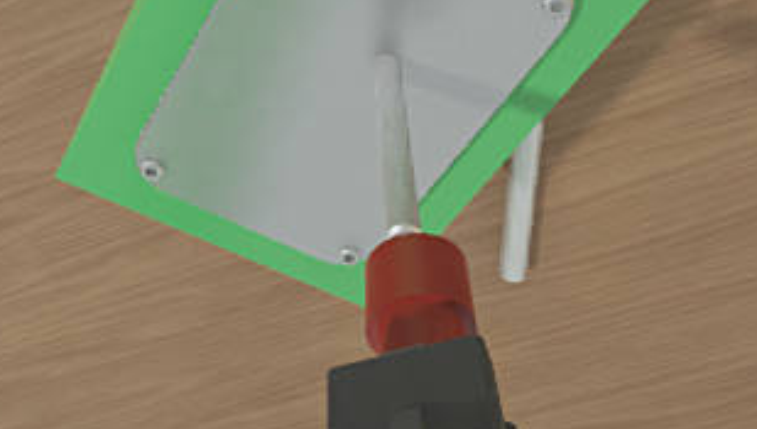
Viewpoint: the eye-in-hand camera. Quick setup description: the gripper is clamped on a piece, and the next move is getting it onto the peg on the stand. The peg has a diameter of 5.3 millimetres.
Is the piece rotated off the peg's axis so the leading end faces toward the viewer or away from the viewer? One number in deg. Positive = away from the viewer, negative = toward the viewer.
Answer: -1
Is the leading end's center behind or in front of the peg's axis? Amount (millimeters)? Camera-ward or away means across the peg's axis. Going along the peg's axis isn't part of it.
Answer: in front, 1.6 mm
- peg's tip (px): (404, 240)
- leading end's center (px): (415, 268)
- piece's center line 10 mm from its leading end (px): (420, 327)
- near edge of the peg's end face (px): (403, 230)
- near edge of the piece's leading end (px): (411, 231)
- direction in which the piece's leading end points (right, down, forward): [0.02, -0.56, 0.83]
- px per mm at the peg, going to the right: 6.9
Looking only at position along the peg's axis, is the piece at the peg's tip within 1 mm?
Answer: no
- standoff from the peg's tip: 7.3 mm
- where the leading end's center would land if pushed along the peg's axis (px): (411, 231)
